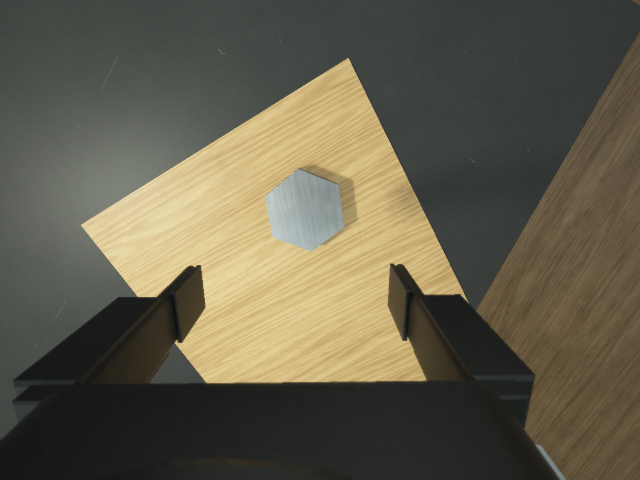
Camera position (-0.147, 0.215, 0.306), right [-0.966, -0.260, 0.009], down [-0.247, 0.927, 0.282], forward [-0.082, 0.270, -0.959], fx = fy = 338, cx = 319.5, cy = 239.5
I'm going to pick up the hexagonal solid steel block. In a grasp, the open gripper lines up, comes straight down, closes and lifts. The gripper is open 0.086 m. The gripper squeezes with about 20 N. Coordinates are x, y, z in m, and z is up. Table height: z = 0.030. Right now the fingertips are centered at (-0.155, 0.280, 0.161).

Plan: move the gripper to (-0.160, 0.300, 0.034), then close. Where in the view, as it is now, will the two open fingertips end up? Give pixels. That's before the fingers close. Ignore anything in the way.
(254, 246) and (356, 246)

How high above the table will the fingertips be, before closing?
0.004 m

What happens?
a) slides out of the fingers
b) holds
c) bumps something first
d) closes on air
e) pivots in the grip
a

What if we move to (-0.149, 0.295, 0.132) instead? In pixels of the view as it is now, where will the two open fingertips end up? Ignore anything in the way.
(206, 285) and (359, 284)

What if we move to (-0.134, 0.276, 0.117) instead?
(194, 240) and (342, 239)

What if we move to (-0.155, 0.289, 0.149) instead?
(208, 292) and (378, 290)

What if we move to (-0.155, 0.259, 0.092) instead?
(243, 213) and (377, 212)
